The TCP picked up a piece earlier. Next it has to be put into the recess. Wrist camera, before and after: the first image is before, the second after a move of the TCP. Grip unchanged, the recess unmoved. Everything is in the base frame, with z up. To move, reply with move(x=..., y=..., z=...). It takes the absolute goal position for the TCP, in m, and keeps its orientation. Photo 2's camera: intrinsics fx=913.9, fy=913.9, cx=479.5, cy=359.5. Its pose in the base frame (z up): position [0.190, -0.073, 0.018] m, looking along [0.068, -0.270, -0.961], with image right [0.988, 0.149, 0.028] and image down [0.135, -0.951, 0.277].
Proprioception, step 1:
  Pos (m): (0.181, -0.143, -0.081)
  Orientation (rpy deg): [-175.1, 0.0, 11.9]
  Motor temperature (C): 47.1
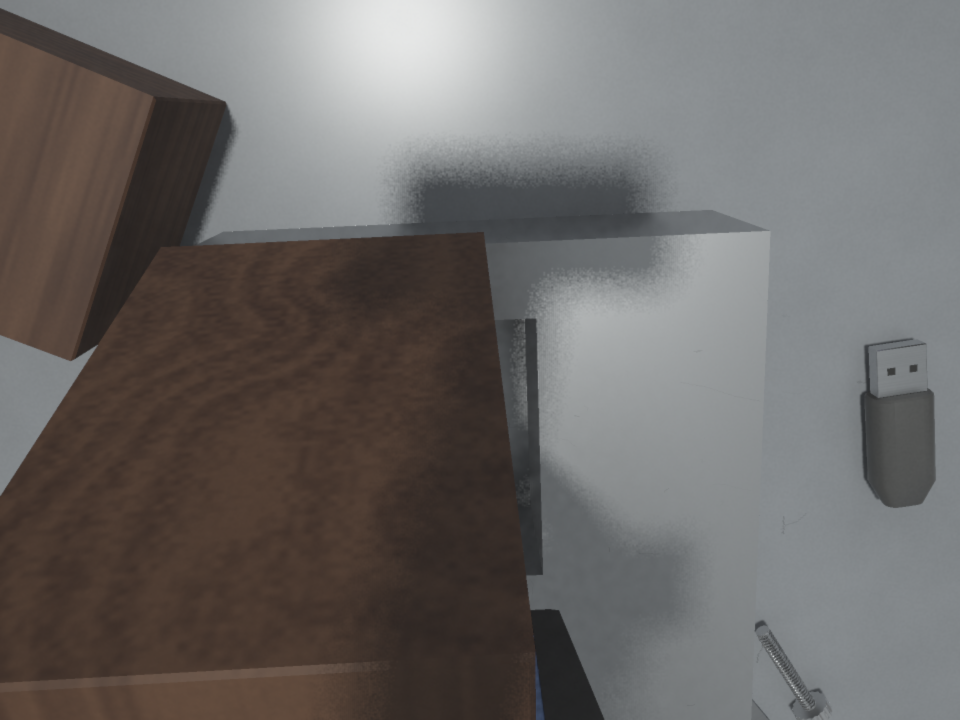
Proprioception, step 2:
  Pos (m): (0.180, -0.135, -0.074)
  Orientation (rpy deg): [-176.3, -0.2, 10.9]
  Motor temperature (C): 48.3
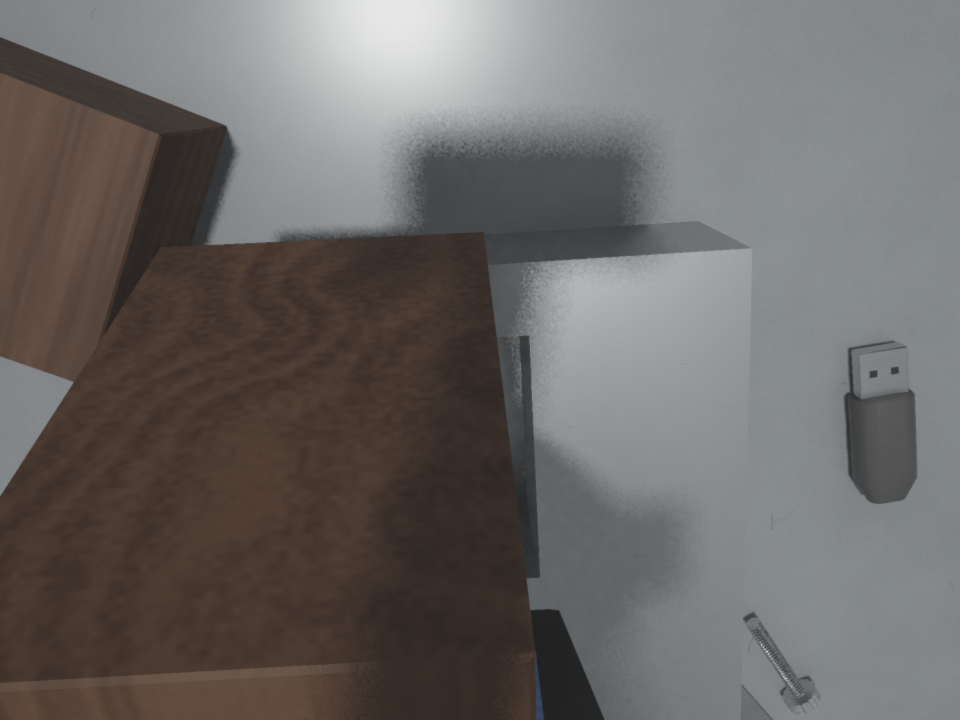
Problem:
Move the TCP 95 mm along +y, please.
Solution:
move(x=0.180, y=-0.040, z=-0.074)
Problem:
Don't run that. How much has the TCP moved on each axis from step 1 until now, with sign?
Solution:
(-0.001, 0.008, 0.007)
